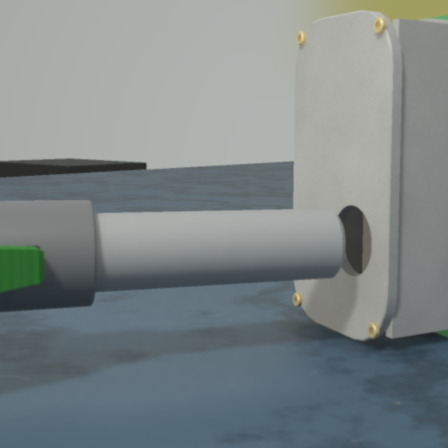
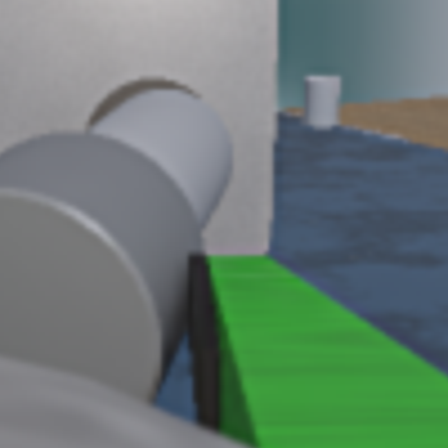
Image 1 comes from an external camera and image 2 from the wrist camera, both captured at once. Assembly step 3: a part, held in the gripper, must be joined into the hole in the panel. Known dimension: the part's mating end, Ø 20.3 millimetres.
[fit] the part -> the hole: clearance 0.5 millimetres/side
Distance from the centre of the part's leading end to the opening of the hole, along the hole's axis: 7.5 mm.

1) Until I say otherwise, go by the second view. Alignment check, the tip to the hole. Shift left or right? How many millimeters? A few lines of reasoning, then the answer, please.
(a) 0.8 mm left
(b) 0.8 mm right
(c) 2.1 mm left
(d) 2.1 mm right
Tip at (166, 155), hole at (152, 147)
Gap along the axis ≈ 7.5 mm
Pushed straight in, it lands at (166, 147)
Its miss has a component of 13.8 px right
Scale that way ≈ 6.49 px/mm
Offset = 13.8 / 6.49 = 2.1 mm
Answer: c
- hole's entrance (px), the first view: (352, 240)
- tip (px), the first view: (334, 242)
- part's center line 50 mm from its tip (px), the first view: (159, 249)
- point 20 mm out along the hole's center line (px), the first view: (292, 245)
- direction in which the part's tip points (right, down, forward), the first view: [0.91, 0.00, 0.42]
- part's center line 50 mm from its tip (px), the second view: (106, 225)
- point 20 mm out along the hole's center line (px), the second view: (152, 171)
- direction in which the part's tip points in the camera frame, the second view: [0.16, -0.27, 0.95]
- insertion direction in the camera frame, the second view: [0.01, -0.28, 0.96]
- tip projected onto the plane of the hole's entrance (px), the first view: (355, 241)
